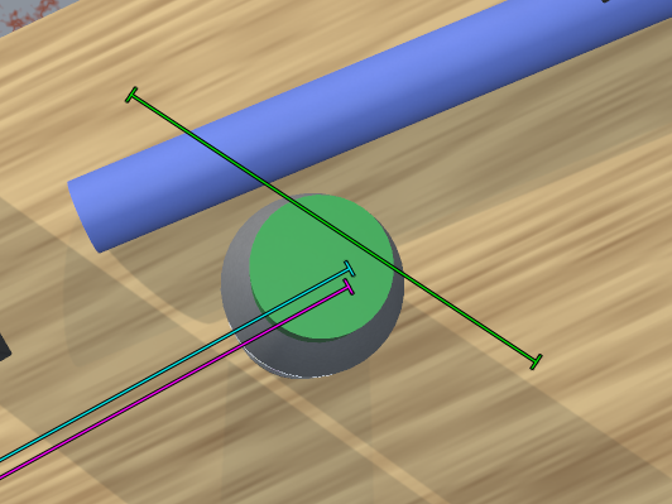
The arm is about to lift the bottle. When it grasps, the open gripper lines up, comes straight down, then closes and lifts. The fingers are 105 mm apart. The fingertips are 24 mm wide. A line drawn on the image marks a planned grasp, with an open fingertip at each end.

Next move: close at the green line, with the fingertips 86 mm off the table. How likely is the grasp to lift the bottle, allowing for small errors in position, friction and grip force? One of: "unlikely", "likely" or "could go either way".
likely
